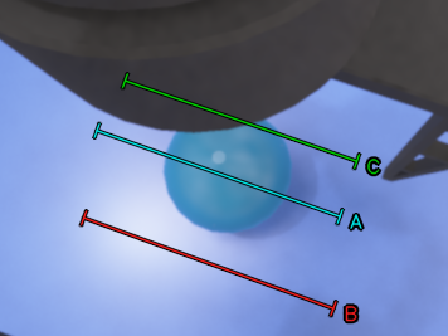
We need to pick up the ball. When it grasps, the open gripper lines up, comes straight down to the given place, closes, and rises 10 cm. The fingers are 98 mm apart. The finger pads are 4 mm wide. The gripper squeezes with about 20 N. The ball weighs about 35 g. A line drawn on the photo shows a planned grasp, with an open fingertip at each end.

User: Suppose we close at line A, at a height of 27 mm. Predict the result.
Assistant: It's held firmly, and lifts cleanly.
